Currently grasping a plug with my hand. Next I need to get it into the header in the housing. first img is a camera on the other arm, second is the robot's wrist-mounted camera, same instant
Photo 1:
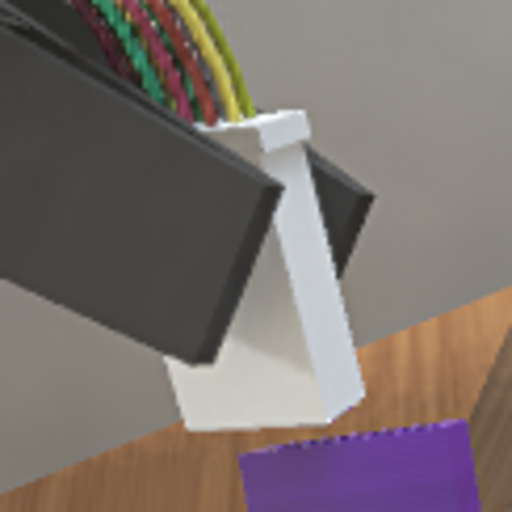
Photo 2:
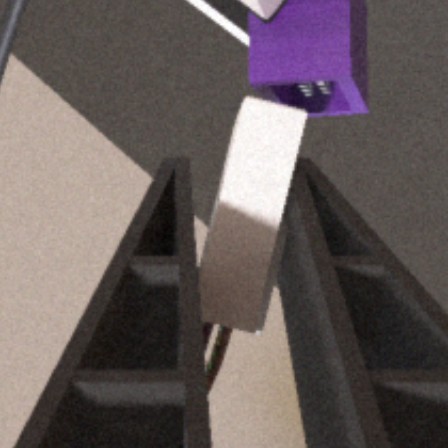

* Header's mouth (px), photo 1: x=356, y=436
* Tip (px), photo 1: x=278, y=416
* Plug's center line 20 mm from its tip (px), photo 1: x=210, y=171
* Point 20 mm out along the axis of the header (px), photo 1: x=315, y=198
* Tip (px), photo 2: x=270, y=113
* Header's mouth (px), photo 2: x=312, y=98
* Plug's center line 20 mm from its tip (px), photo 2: x=225, y=293
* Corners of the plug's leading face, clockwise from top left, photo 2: x=245, y=94, x=307, y=110, x=292, y=130, x=236, y=116
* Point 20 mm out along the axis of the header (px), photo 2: x=314, y=277
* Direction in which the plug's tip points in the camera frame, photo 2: [0.25, -0.97, 0.03]
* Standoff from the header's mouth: 3 mm
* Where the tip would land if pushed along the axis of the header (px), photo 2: x=270, y=89
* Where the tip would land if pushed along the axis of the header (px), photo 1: x=283, y=447
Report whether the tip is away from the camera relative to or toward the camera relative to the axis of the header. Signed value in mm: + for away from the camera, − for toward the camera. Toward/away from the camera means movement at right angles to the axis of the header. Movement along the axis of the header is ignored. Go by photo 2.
-4
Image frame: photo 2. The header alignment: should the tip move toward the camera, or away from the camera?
Away
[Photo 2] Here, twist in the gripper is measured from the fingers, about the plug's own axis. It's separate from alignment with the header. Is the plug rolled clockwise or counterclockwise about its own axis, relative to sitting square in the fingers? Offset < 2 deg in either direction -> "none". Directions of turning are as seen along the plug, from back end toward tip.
none
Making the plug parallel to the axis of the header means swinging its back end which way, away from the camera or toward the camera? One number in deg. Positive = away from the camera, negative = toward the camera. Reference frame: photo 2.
-2
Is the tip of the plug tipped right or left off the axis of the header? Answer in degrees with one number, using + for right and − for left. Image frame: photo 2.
15
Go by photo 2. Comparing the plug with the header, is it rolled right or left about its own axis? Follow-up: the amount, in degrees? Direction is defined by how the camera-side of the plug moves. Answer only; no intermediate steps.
Right, 17 deg
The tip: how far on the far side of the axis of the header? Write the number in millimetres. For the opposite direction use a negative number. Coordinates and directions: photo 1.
-2
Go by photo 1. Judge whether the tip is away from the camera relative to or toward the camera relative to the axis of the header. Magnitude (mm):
Toward, 2 mm
